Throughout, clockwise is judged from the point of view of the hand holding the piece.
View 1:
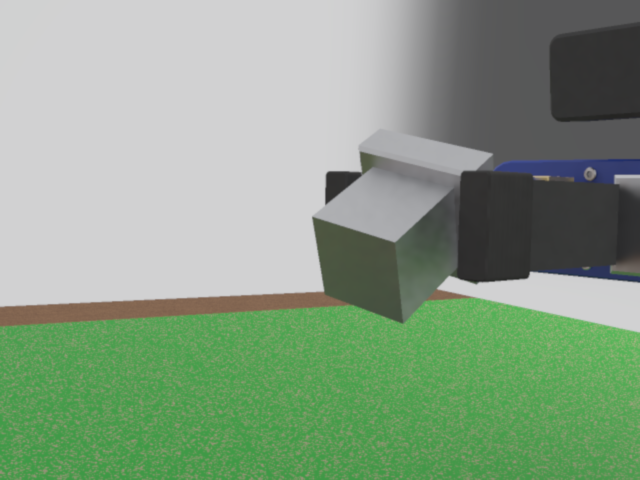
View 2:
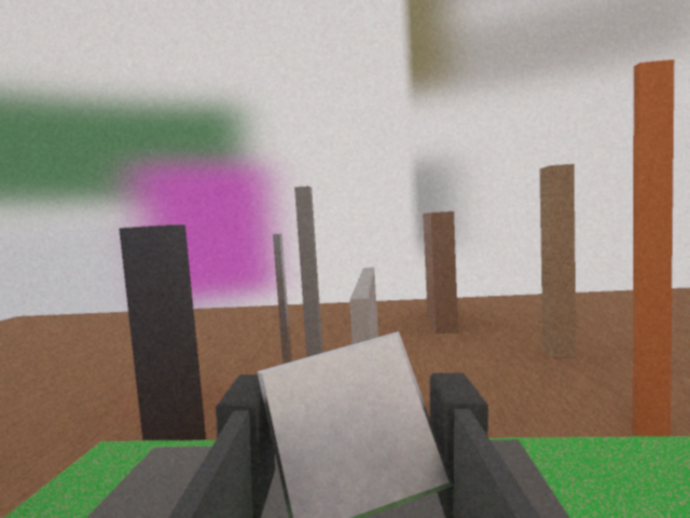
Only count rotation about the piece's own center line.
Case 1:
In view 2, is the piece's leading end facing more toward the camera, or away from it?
away

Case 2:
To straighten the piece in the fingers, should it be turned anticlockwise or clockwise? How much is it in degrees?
clockwise, 16.4 degrees

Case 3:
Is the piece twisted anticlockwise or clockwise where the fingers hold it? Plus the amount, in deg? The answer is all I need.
anticlockwise, 16.4 degrees
